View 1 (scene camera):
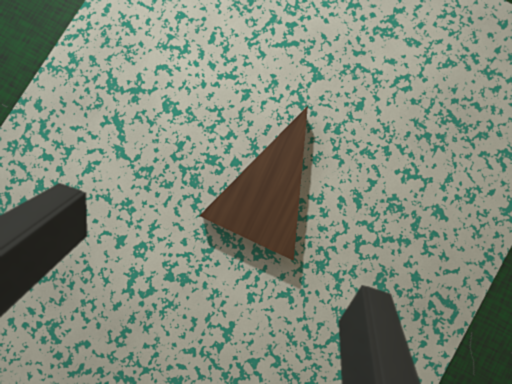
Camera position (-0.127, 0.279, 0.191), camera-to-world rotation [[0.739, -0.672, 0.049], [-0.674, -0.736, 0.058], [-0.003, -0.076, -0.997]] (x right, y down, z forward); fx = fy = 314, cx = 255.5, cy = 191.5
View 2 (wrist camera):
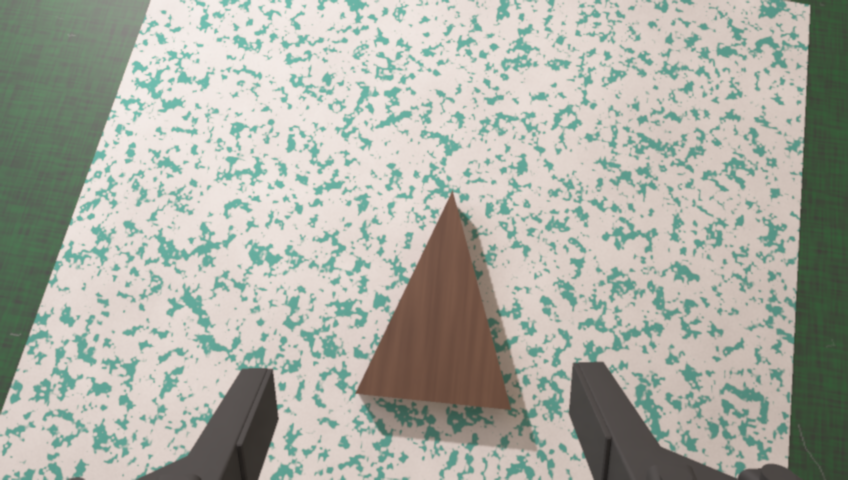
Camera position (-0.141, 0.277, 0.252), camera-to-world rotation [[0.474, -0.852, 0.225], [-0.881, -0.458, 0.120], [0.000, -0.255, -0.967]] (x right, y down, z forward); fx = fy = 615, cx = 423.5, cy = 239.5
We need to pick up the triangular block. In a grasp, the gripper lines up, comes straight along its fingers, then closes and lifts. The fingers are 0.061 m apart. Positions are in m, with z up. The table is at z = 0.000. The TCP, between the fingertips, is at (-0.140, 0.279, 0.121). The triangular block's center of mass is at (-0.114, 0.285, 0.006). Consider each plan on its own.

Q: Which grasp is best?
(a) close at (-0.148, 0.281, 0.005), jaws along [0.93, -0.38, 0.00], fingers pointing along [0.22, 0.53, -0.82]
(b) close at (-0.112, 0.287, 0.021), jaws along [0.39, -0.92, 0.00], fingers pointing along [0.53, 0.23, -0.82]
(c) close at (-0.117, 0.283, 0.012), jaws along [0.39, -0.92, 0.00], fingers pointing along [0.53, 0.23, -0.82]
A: (c)

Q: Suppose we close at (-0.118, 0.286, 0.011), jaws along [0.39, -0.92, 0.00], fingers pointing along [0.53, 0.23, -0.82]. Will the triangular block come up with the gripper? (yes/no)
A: yes

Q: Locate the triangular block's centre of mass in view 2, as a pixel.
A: (439, 328)

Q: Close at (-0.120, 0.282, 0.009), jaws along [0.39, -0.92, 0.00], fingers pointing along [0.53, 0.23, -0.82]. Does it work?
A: Yes.

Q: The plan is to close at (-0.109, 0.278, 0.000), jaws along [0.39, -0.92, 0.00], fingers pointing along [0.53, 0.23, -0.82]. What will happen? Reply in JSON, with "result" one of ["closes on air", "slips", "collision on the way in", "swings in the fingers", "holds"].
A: {"result": "collision on the way in"}

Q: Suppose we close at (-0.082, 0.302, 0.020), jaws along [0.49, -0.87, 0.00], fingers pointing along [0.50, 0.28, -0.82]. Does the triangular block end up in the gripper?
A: No.

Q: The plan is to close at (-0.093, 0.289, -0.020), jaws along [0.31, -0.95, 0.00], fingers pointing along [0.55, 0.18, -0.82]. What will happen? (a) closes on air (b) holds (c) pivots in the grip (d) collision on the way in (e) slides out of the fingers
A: d
